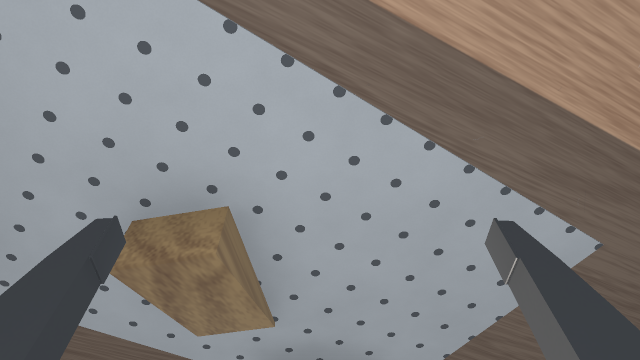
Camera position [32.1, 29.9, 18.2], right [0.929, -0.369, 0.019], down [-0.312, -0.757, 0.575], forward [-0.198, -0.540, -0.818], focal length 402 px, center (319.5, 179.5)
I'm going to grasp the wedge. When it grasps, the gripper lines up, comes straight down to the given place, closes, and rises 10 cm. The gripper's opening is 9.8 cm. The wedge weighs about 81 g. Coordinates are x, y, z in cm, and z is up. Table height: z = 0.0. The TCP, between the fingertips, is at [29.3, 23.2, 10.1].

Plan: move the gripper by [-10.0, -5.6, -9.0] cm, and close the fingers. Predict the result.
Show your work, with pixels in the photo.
Open fingertips: [98, 240] and [270, 241]
Their height above the table: 1.1 cm
Way in: clear.
The fingers overlap it by 2.7 cm from their tips.
Width at the pads: 6.0 cm
Once gripped, the pads press on it about 10° from head-on.
Weight: about 81 g
Center of mass: [198, 276], 2.9 cm horizontally from the middle of where it's gripped
The pads can hold that.
Answer: It's held firmly, and lifts cleanly.

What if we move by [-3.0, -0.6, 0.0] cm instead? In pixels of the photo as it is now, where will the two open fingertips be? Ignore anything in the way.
[48, 275] and [387, 275]

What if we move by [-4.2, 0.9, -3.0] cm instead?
[34, 184] and [328, 186]

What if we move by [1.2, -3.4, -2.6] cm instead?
[239, 235] and [510, 236]
